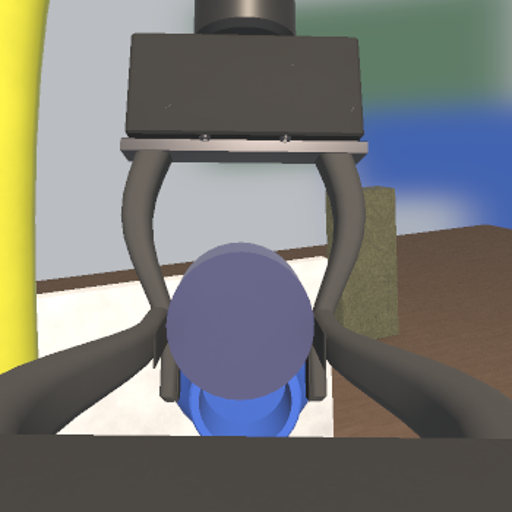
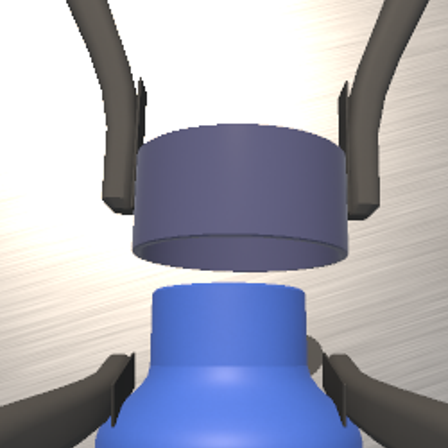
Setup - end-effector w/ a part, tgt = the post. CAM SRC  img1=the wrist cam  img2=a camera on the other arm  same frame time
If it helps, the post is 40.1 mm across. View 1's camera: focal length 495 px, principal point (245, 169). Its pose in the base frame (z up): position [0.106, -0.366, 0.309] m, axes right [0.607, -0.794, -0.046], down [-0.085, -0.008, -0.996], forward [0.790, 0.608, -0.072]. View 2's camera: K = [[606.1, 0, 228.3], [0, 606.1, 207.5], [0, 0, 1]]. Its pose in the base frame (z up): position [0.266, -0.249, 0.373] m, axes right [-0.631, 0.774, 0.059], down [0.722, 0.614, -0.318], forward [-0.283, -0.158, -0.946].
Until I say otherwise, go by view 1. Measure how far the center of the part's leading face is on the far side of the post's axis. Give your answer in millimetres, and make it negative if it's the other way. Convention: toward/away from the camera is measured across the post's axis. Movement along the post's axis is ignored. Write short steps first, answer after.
View 1: leading end at (240, 307), post at (245, 401)
View 2: leading end at (239, 256), post at (228, 291)
Let g be the gap along the axis, d the offset away from view 1's camera, and s the offset to the right in view 1
s ≈ 0.6 mm
In view 1 it looks -29.6 mm out along the axis: 0.42 g + 0.91 d = -29.6
In view 2 it looks 7.2 mm out along the axis: 0.99 g - 0.11 d + 0.01 s = 7.2
Solving: g = 3.5 mm, d = -34.1 mm
Answer: -34.1

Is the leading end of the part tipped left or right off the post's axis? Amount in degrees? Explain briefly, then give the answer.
Leading end at (240, 307)
20 mm back along its center line: (240, 325)
If it were straight, that would be at (241, 325)
The difference has a component of 1.2 px left
At about 3.28 px/mm, that's 1.2 / 3.28 = 0.4 mm
Its back end leans asin(0.4 / 20) = 1° that way, so its leading end points right
Answer: right, 1°
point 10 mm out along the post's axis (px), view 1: (246, 415)
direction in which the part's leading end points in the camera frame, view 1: [-0.01, 0.01, 1.00]
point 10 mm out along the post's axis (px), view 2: (228, 254)
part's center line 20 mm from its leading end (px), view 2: (241, 166)
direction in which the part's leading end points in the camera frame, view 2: [-0.02, 0.97, -0.25]
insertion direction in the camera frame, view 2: [0.00, 0.97, -0.25]
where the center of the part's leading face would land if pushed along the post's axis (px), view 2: (239, 273)
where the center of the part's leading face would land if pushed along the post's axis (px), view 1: (240, 304)
